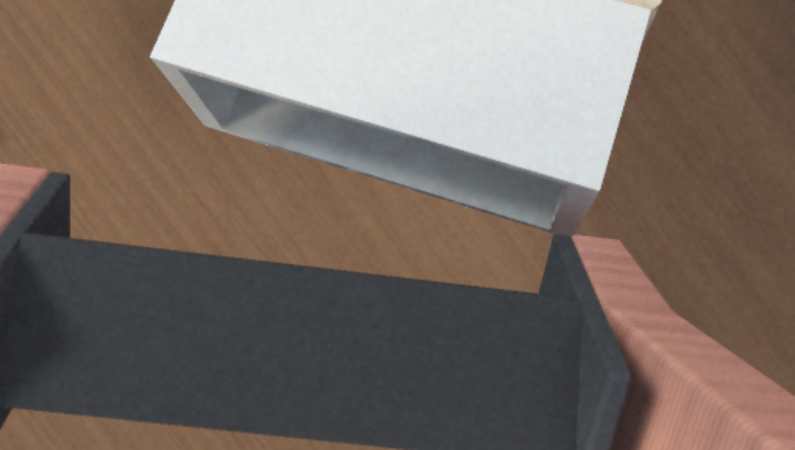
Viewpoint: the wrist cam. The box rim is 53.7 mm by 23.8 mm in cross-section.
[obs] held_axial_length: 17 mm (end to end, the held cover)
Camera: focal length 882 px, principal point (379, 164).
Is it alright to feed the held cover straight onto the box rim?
Not yet. Swing the held cover's tail end 13° to the left, pivoting on its leading end. Turn it 11° anticlockwise, as seen from its tail end. Shift the held cover 2.4 mm to the right and 1.1 mm further from the camera. Then guide it straight on.
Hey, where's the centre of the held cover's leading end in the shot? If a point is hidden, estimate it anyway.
(306, 282)
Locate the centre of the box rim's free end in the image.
(373, 153)
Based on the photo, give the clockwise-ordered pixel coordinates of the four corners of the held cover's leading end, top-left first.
(21, 231), (582, 298), (517, 320), (85, 269)
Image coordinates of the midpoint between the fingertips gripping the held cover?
(307, 269)
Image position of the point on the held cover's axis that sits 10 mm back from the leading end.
(295, 368)
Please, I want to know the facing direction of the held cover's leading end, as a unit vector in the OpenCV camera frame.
[0.10, -0.96, 0.26]
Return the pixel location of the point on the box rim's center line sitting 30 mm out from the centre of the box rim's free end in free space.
(289, 387)
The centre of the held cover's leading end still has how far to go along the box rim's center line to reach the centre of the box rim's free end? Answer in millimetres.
18.0 mm
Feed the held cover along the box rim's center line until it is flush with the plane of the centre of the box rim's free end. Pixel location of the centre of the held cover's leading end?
(356, 144)
